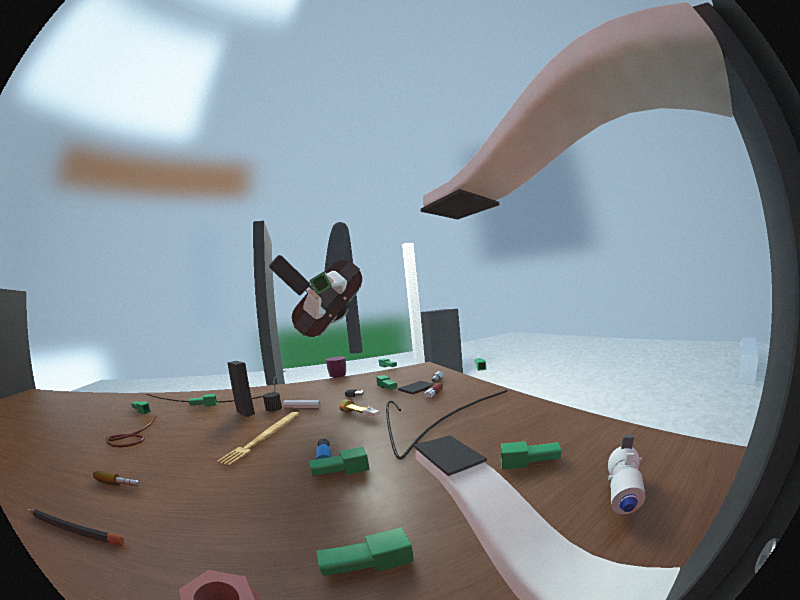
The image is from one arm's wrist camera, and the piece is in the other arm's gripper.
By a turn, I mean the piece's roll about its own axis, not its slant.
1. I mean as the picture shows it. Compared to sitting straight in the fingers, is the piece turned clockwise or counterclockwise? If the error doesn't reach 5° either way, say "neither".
clockwise
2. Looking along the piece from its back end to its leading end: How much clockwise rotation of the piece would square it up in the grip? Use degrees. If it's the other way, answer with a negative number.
18
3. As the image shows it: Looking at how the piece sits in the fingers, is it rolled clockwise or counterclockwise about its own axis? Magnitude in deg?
18° clockwise
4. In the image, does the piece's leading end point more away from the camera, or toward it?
toward
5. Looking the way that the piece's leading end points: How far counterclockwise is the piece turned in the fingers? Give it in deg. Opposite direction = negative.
18
